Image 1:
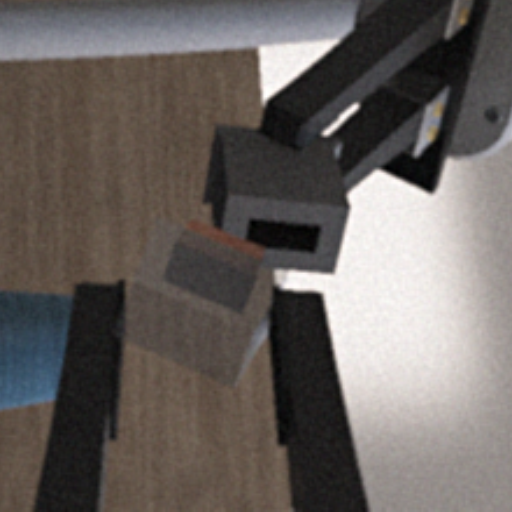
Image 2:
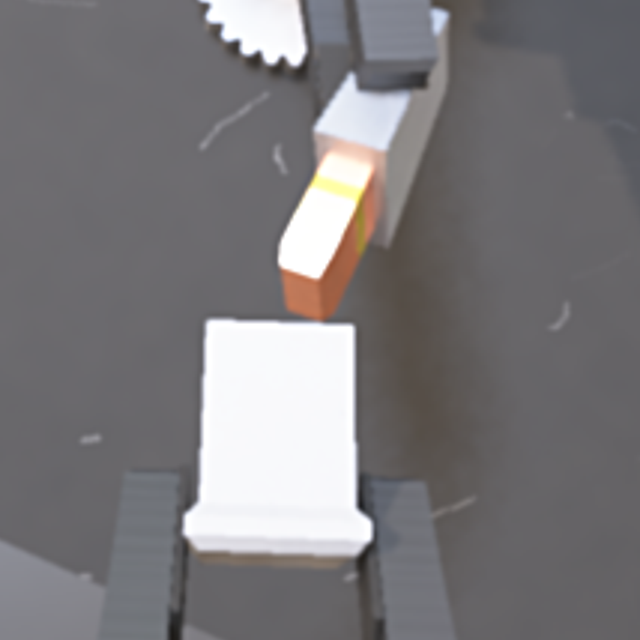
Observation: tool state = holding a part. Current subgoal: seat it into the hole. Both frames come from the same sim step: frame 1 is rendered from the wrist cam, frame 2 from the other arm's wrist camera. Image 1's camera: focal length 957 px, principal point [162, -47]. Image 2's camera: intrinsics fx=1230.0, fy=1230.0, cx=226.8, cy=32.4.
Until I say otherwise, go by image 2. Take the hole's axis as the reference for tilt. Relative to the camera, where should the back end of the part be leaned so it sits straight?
Toward the camera
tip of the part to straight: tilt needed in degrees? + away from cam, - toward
+15°
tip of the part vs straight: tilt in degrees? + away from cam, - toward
-15°
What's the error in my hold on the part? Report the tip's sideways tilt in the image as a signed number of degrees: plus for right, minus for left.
-23°
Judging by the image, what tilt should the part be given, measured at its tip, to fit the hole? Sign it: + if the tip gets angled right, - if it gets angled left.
23°
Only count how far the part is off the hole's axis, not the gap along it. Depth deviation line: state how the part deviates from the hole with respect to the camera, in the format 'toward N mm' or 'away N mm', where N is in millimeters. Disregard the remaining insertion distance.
away 13.0 mm
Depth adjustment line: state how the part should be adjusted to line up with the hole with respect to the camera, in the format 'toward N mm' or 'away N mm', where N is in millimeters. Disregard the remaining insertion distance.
toward 13.0 mm
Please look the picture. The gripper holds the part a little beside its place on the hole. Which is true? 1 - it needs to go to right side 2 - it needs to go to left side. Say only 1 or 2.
2
